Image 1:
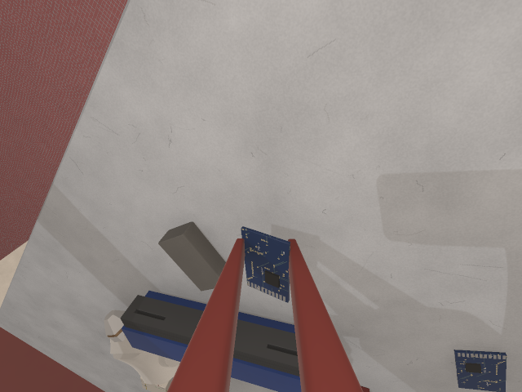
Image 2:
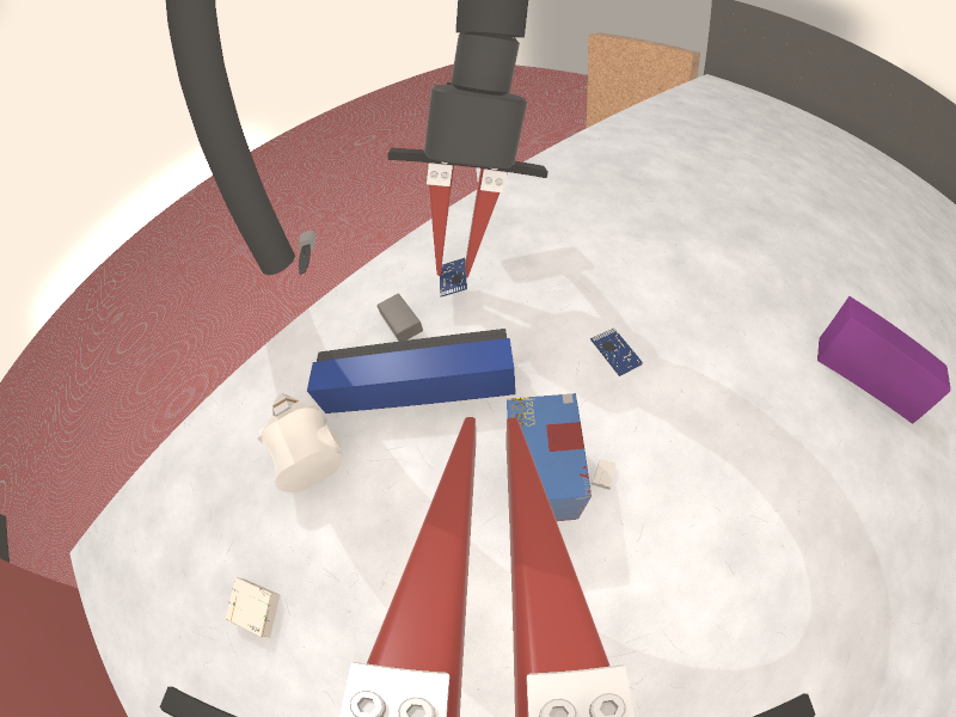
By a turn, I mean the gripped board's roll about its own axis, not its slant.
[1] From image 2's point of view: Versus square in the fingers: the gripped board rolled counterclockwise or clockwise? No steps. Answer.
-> Counterclockwise

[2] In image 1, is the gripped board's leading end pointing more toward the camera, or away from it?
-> Away

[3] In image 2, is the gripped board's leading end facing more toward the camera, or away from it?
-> Toward

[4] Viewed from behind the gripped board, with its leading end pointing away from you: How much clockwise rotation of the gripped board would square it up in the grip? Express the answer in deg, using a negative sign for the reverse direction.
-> -27.5

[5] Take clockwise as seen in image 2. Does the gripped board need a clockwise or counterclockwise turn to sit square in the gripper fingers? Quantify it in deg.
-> Clockwise, 27.5 deg
